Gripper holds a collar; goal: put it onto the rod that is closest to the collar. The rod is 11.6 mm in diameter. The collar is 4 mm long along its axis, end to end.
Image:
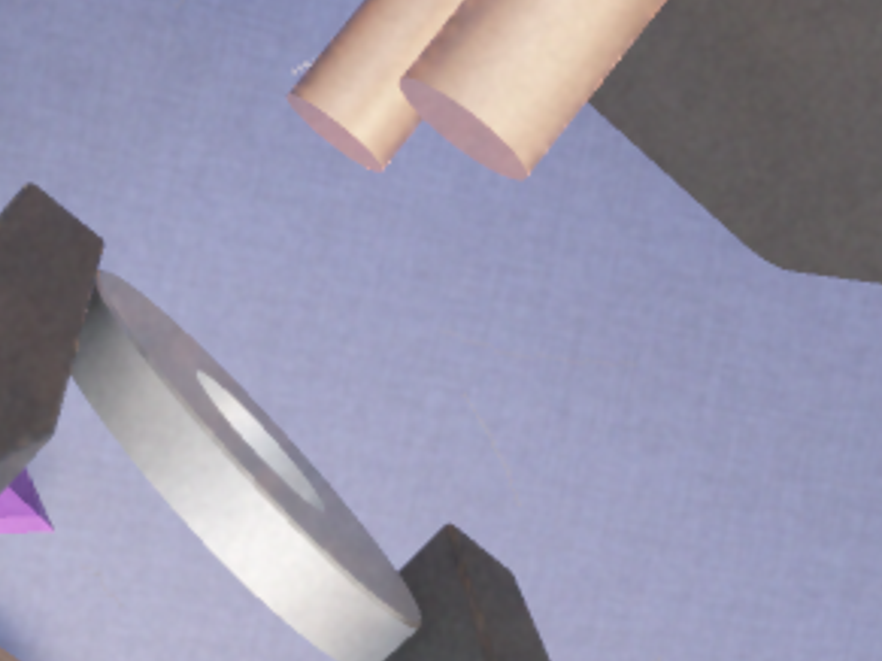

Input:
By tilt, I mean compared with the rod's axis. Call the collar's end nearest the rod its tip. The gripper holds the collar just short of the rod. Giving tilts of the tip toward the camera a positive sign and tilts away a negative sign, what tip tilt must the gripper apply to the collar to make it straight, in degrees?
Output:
-6°

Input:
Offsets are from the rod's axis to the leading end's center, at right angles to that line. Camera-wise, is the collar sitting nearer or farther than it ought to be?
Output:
nearer

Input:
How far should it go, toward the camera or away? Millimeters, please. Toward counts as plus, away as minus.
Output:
-10 mm

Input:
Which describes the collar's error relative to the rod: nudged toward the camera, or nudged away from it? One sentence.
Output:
It's nudged toward the camera.

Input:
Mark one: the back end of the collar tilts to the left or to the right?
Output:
left

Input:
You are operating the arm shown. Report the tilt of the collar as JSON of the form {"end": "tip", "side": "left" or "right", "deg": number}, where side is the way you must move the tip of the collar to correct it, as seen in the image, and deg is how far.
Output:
{"end": "tip", "side": "left", "deg": 9}

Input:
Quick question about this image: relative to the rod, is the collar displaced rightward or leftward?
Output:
It's displaced rightward.

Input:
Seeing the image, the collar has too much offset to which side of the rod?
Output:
The right

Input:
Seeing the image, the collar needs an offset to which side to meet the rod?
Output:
The left
